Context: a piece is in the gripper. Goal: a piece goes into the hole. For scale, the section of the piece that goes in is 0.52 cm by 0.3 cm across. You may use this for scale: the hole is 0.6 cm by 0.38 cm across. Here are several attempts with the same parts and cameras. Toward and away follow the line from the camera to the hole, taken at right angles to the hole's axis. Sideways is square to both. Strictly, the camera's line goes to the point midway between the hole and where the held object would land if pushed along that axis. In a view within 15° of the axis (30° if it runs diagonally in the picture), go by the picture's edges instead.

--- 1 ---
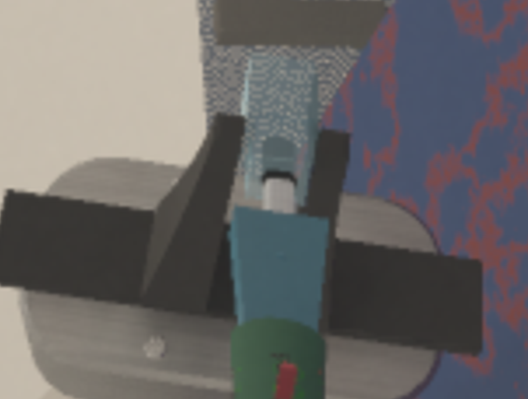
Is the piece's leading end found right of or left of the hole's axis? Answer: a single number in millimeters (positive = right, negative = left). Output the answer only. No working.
0.1

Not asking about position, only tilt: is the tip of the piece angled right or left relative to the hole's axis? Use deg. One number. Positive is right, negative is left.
0

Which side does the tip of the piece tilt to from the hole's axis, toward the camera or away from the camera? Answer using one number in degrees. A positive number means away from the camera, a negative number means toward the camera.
0
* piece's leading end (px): (279, 186)

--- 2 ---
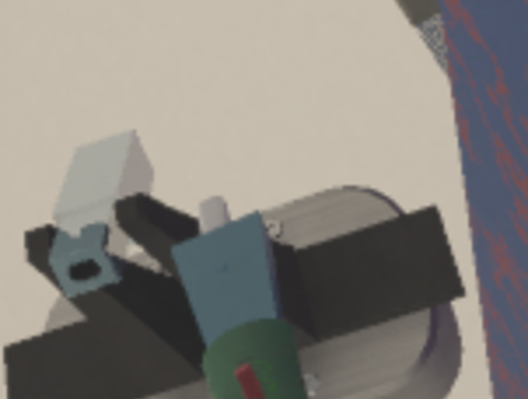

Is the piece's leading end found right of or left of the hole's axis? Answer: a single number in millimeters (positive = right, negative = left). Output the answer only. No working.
19.7

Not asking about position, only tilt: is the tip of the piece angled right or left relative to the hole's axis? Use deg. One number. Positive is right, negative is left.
-9

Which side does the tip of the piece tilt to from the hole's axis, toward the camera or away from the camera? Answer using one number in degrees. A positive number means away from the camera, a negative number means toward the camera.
6
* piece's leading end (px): (211, 205)

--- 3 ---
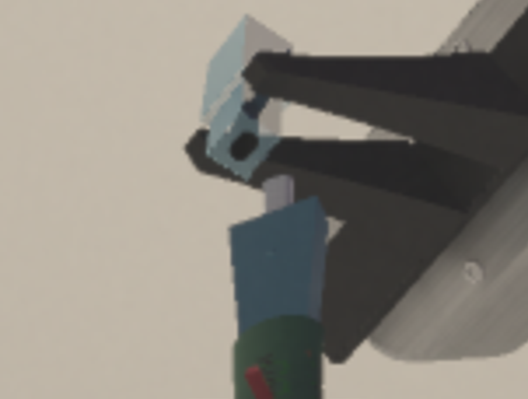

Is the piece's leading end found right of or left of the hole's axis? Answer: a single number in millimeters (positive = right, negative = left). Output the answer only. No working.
6.2

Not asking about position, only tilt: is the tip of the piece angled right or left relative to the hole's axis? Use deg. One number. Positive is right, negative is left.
0

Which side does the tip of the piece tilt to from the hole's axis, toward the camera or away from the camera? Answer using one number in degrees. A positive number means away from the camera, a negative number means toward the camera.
0
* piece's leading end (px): (278, 184)

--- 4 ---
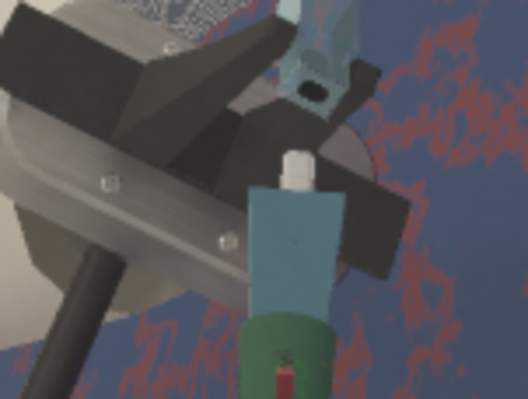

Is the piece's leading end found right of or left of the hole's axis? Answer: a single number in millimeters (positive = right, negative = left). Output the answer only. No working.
-1.9

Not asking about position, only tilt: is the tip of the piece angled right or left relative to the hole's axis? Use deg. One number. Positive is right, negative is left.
0

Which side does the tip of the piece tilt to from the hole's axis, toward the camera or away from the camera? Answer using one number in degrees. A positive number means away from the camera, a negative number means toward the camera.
0
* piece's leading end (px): (299, 158)

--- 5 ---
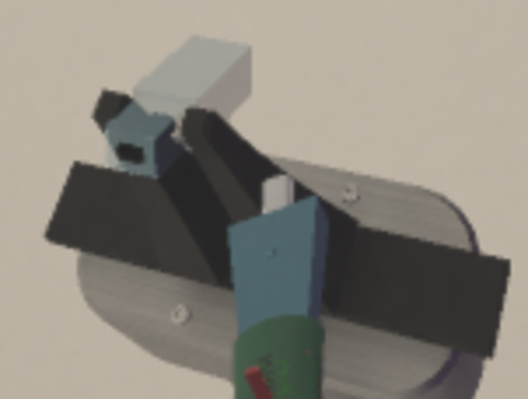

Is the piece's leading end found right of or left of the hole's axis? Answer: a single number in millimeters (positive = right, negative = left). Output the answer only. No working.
23.1

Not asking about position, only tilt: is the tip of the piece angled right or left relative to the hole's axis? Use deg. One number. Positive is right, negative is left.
-16

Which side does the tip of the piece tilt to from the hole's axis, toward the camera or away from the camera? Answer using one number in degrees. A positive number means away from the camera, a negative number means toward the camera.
15
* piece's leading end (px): (278, 184)

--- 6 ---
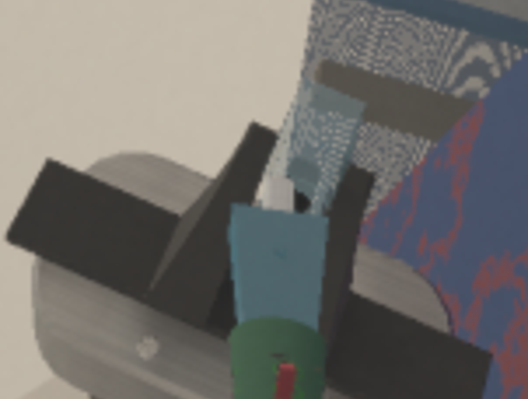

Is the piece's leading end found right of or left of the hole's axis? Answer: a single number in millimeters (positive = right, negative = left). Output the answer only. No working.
-3.4

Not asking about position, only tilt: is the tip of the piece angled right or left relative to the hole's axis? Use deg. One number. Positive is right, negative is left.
-11

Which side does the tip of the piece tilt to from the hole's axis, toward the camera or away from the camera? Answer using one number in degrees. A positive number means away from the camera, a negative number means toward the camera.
-1
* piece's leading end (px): (278, 184)

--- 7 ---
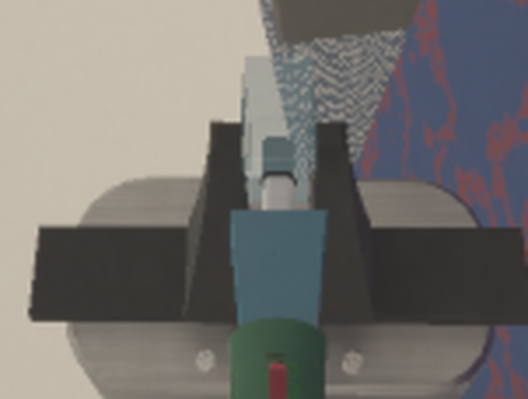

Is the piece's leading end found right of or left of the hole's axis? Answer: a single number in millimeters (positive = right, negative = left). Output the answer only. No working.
0.0

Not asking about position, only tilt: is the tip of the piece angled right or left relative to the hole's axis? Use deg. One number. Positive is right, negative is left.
0

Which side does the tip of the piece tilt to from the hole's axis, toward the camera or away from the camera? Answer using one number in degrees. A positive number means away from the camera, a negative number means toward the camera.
0
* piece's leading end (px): (278, 184)

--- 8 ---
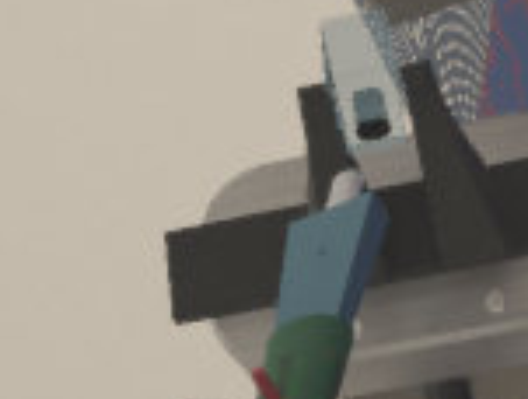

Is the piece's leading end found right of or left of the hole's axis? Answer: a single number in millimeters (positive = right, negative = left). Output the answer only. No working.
-5.4

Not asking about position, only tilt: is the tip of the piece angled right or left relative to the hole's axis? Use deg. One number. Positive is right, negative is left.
11

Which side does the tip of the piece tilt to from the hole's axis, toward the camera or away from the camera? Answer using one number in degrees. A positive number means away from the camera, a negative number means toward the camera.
0
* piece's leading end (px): (348, 178)
